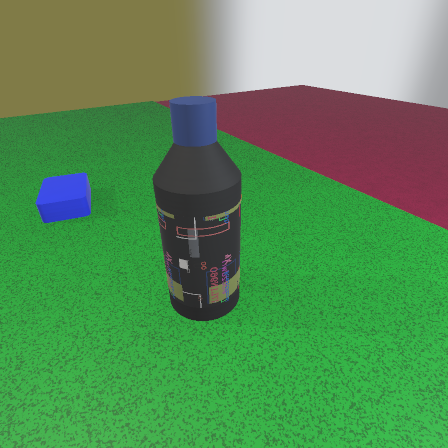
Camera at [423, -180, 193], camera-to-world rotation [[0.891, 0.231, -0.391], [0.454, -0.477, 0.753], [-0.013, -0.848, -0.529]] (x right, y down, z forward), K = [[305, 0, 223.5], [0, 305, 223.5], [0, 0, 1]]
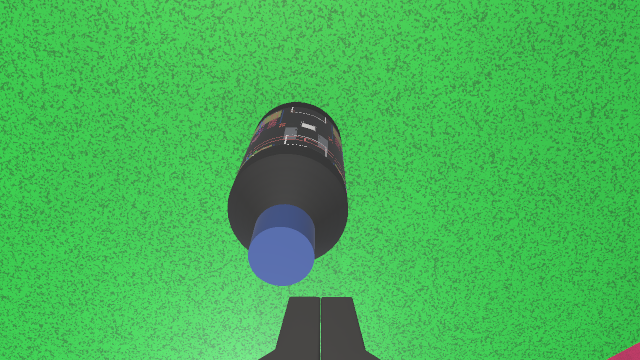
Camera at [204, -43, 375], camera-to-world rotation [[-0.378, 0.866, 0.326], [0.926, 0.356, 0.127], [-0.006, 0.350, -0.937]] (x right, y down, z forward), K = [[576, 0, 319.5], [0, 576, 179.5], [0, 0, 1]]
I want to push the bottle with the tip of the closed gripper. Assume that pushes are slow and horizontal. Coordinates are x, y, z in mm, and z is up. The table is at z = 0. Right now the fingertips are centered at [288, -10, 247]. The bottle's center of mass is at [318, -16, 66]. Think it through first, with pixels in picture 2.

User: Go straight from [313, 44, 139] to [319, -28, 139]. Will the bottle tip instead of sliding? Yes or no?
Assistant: Center of mass: [292, 179]
Path: [408, 272] to [259, 228]
The push is 139 mm up, and the edge of the base is 30 mm past the center of mass.
Tipping takes table friction over about 0.2, and most tables have more.
Answer: Yes
